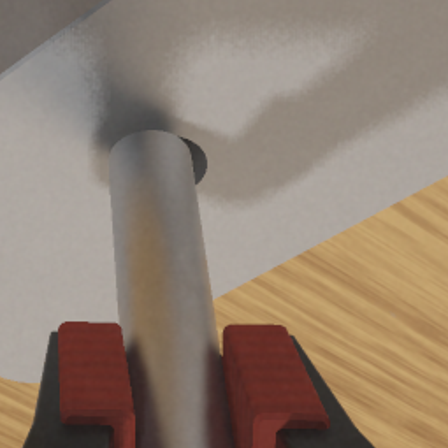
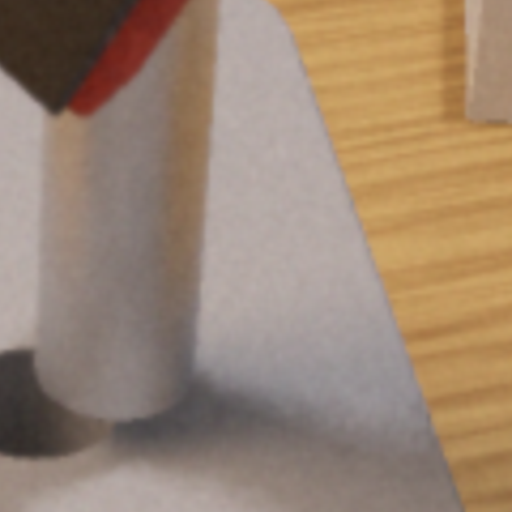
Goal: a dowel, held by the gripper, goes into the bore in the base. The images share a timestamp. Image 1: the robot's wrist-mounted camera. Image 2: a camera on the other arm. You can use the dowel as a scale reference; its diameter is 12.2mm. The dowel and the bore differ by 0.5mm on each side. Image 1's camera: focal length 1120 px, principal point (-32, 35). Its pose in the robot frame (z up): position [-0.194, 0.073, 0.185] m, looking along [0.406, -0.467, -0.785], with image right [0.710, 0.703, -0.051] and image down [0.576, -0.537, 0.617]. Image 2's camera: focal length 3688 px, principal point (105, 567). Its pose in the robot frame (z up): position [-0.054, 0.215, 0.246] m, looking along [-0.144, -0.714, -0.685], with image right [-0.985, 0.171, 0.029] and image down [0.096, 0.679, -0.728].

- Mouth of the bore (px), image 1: (163, 166)
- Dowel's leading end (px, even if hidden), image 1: (149, 157)
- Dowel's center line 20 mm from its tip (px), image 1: (160, 260)
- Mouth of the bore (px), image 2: (34, 402)
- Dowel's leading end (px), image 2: (114, 374)
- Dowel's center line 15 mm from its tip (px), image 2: (122, 218)
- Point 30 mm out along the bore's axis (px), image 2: (41, 83)
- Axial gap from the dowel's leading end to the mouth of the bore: 3.5 mm
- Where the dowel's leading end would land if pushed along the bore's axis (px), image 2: (113, 409)
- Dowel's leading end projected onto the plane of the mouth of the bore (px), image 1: (147, 140)
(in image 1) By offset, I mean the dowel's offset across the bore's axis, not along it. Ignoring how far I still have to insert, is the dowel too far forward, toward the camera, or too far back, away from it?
It's too far forward.
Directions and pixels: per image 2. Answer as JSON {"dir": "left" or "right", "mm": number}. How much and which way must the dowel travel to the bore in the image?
{"dir": "left", "mm": 6.1}
